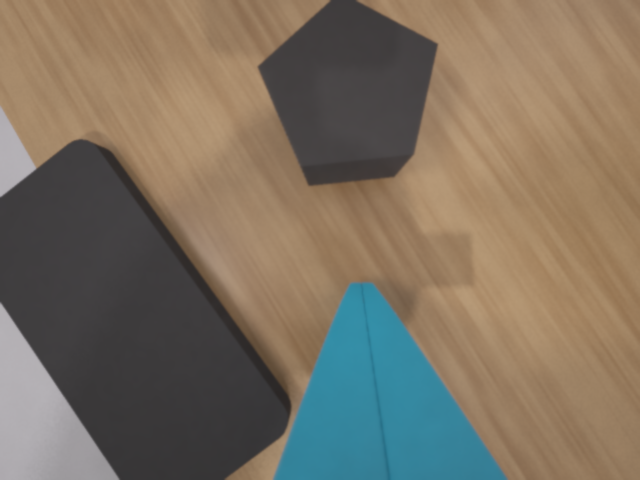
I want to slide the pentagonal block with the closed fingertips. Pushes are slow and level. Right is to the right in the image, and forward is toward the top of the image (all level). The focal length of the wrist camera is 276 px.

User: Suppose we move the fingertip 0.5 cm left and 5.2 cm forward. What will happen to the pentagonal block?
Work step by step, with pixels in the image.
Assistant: The push goes from (360, 287) to (348, 149).
In the image, it goes mostly up.
The center of mass is at (347, 106). Projected to the push's height, it's at (346, 116).
The push's line passes through the center of mass.
Pushing up, through the center of mass, slides it with almost no turn.
Answer: It slides along with almost no turn.

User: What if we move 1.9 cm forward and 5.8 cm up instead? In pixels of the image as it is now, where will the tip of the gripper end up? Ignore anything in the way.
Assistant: (394, 224)

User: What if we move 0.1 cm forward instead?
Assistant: (360, 284)

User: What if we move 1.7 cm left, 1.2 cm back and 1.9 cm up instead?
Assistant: (311, 335)
